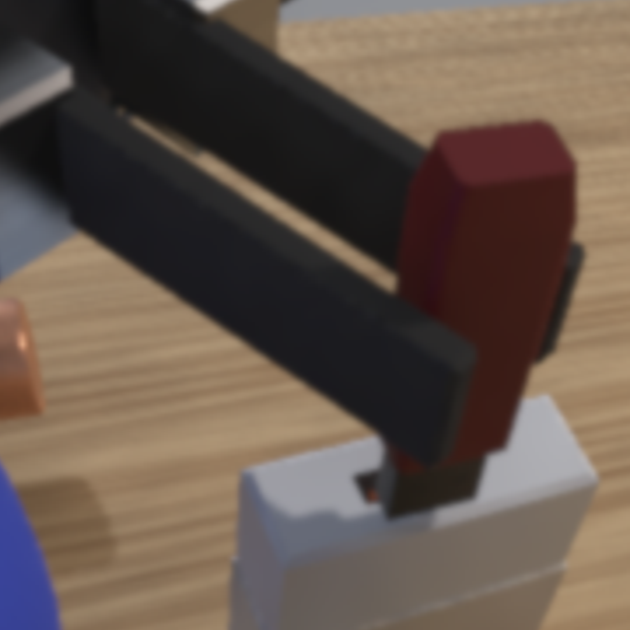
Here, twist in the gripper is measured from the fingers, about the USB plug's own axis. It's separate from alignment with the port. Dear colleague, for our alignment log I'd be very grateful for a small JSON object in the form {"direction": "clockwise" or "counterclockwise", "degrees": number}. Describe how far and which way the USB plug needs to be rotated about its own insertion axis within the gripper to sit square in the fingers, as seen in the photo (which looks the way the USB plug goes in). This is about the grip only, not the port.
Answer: {"direction": "counterclockwise", "degrees": 31}
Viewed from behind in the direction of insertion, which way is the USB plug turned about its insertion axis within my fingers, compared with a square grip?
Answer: Clockwise
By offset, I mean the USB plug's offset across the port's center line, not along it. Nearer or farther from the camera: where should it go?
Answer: farther
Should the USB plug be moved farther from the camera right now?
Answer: Yes
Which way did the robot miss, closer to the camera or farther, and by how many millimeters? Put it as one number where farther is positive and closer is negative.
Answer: -4.9 mm
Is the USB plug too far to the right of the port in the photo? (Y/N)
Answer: Y
